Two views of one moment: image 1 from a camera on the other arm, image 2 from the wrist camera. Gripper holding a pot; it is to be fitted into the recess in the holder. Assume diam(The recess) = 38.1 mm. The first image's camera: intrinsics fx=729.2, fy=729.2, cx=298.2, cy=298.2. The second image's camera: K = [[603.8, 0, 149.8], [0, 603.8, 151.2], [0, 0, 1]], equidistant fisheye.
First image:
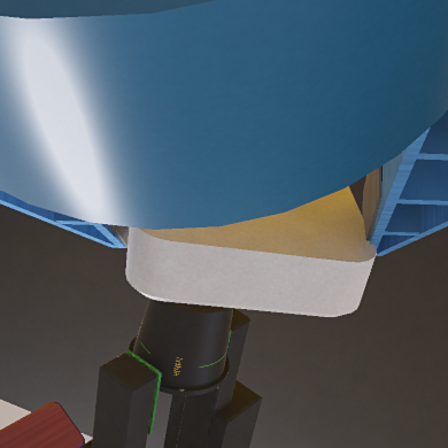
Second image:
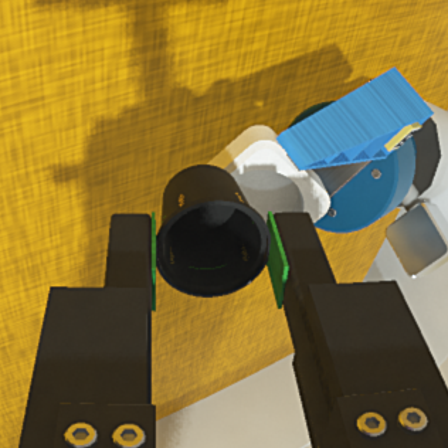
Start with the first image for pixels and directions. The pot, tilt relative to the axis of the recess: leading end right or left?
Right
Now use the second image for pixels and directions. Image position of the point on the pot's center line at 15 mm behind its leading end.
(207,224)
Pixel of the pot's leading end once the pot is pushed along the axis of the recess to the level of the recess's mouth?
(194,146)
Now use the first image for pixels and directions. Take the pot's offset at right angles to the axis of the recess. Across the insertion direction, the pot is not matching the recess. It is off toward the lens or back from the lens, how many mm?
Back from the lens, 38.1 mm.
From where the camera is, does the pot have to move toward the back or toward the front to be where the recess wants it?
front
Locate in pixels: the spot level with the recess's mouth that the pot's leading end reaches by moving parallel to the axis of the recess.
(214,180)
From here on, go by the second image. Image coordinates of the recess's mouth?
(257,211)
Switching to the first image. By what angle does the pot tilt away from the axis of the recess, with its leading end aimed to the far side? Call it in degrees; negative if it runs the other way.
1
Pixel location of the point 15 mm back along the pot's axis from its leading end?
(186,328)
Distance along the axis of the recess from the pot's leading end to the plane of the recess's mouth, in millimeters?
36.9 mm
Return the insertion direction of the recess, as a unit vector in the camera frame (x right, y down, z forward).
[0.22, -0.81, -0.54]
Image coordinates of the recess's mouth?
(234,256)
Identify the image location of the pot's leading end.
(195,289)
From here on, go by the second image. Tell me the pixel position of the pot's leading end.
(201,199)
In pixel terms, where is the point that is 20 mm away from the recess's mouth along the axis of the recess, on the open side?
(265,241)
